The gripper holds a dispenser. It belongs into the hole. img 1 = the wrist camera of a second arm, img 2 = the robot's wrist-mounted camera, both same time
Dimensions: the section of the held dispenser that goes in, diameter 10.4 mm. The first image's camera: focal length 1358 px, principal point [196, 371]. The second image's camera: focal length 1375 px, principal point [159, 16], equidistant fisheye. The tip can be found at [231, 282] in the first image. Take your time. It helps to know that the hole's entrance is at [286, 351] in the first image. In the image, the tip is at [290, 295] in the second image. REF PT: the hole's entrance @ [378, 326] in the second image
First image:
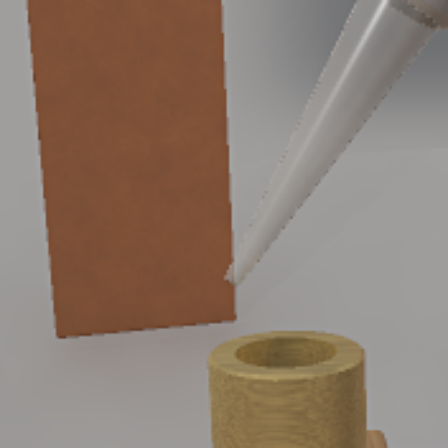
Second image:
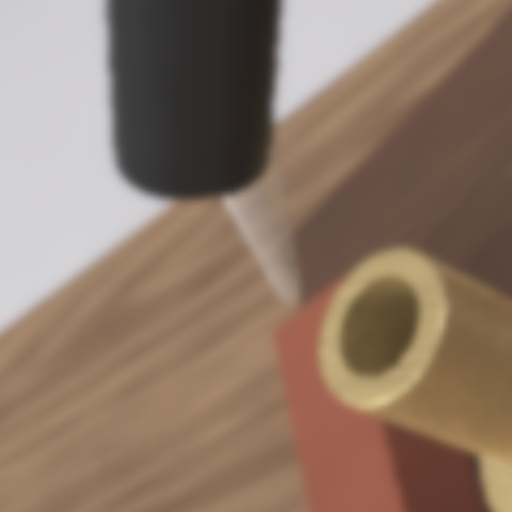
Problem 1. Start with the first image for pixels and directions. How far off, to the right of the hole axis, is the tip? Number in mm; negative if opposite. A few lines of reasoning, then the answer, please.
Tip at [231, 282], hole at [286, 351]
Gap along the axis ≈ 8.5 mm
Pushed straight in, it lands at [234, 346]
Its miss has a component of 51.2 px to the left
Scale that way ≈ 7.87 px/mm
Offset = 51.2 / 7.87 = 6.5 mm
Answer: -6.5
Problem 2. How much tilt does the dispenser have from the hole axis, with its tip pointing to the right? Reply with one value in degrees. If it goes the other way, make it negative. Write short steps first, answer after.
Tip at [231, 282]
30 mm back along its center line: [359, 74]
If it were straight, that would be at [220, 39]
The difference has a component of 138.5 px to the right
At about 8.27 px/mm, that's 138.5 / 8.27 = 16.7 mm
Its rear end leans asin(16.7 / 30) = 34° that way, so its tip points to the left
Answer: -34
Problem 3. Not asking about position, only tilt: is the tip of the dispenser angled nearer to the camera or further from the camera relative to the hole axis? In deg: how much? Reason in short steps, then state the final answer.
If it were straight, the dispenser would be seen about 76° from end-on
It's seen about 84° from end-on
Its rear end leans 84 - 76 = 8° further from the camera, so its tip points nearer to the camera
Answer: 8° nearer
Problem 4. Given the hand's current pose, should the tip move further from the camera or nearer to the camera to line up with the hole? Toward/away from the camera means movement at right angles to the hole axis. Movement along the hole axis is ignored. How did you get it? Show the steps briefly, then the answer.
The first image: tip at [231, 282], hole at [286, 351]
The second image: tip at [290, 295], hole at [378, 326]
Let g be the gap along the axis, d the offset away from the first image's camera, and s the offset to the right in the first image
s ≈ -6.5 mm
In the first image it looks 9.0 mm out along the axis: 0.96 g + 0.3 d + 0.01 s = 9.0
In the second image it looks 0.9 mm across the axis (down is positive): -0.83 d - 0.56 s = 0.9
Solving: g = 8.4 mm, d = 3.3 mm
Answer: Nearer
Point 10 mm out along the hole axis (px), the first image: [283, 274]
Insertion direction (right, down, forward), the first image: [0.05, 0.95, 0.31]
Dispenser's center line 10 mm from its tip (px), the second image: [274, 248]
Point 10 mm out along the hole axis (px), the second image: [320, 300]
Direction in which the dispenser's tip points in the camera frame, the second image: [0.25, 0.68, 0.69]
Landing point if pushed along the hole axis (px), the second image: [338, 316]
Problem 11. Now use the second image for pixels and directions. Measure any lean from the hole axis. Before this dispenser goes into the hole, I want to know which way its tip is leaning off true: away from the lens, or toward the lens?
Away from the lens
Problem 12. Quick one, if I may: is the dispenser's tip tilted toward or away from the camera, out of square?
Away
